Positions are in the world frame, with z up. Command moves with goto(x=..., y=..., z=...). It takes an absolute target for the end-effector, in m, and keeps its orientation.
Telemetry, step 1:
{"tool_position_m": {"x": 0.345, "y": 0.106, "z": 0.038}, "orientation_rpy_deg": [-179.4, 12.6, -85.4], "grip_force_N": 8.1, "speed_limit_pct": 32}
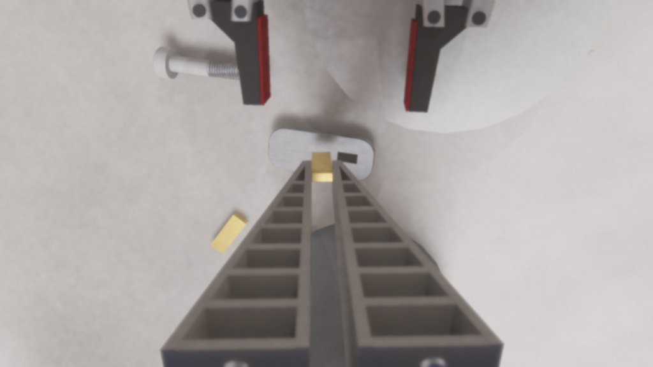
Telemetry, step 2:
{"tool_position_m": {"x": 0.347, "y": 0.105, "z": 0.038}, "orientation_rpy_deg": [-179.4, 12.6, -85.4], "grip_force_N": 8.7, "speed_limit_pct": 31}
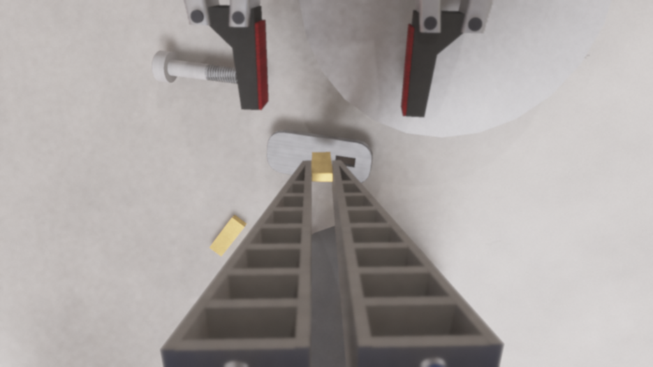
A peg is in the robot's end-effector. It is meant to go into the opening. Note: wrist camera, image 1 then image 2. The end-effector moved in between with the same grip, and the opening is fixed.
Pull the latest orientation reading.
[-179.4, 12.6, -85.4]

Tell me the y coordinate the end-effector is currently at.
0.105
